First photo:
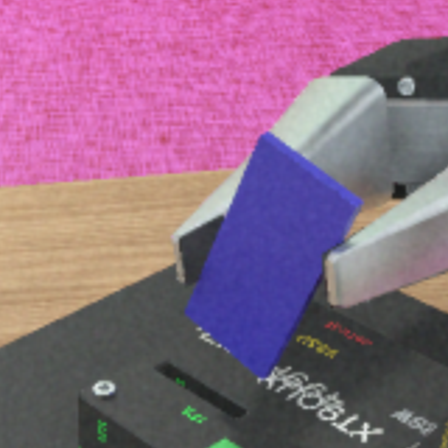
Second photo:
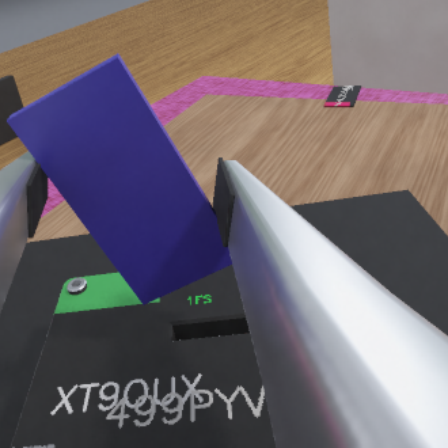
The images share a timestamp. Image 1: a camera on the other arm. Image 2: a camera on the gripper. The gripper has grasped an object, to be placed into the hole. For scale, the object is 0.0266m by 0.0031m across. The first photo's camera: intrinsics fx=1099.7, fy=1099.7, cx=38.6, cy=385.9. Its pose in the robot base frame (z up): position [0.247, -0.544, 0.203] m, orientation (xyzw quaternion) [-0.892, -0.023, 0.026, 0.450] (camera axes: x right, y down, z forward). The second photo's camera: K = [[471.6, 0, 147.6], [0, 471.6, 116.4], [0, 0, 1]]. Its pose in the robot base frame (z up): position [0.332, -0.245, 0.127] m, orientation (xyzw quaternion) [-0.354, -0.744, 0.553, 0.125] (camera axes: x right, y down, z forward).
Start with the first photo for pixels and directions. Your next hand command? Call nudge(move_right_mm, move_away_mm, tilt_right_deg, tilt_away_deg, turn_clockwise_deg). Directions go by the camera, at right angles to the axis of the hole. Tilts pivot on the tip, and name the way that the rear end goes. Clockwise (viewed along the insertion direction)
nudge(-5.3, 3.4, -15, 11, 4)
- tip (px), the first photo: x=226, y=344
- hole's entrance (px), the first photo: x=201, y=388
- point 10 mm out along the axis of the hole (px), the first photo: x=204, y=356
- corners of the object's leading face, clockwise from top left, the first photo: x=183, y=313, x=191, y=309, x=270, y=376, x=262, y=381
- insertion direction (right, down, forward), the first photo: [0.03, 0.80, 0.59]
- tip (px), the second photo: x=191, y=278
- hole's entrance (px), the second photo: x=227, y=325
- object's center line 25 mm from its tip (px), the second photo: x=138, y=201
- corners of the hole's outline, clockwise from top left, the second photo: x=171, y=323, x=282, y=311, x=286, y=327, x=171, y=339
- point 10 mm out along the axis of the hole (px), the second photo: x=221, y=294
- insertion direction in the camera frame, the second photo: [0.21, 0.91, 0.36]
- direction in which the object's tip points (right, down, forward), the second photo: [0.50, 0.80, 0.32]
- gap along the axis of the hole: 0.017 m
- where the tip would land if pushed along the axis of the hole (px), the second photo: x=202, y=330
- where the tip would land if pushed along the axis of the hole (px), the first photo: x=221, y=397
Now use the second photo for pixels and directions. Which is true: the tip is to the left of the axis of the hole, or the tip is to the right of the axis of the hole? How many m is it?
left, 0.006 m
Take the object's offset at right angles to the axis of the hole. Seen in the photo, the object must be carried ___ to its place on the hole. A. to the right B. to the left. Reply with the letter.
A
